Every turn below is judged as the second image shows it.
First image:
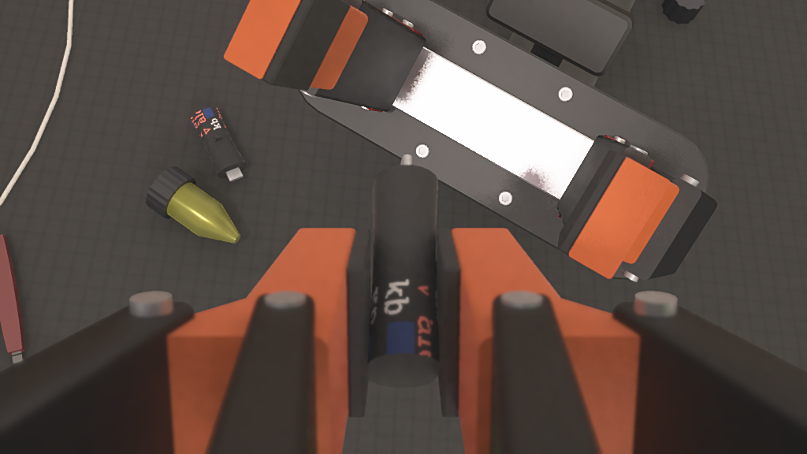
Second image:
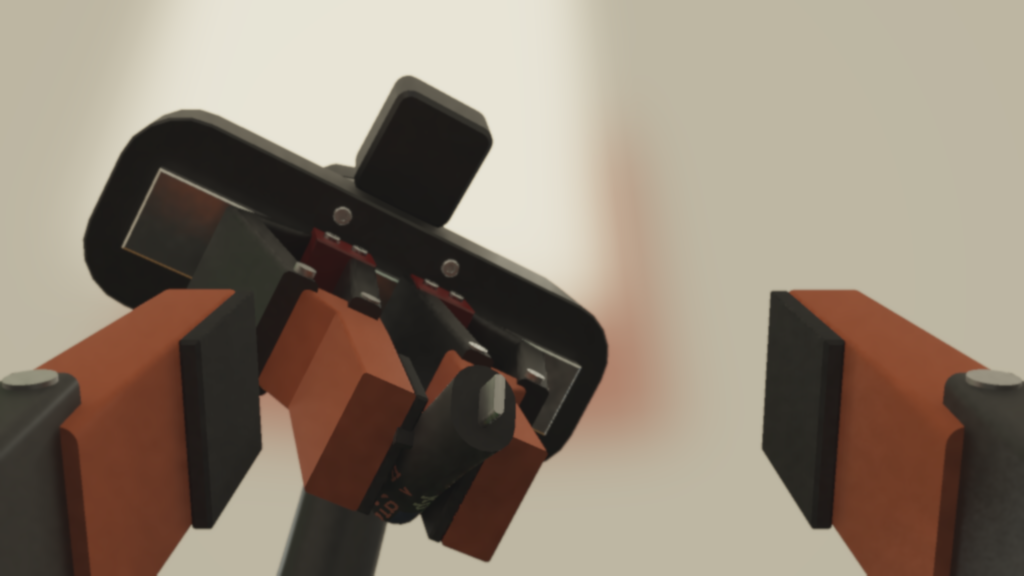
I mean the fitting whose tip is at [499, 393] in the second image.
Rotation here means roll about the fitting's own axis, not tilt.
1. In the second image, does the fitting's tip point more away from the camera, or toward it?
toward
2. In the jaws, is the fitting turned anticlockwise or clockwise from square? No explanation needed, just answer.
anticlockwise
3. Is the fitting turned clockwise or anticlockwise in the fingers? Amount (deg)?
anticlockwise, 8°
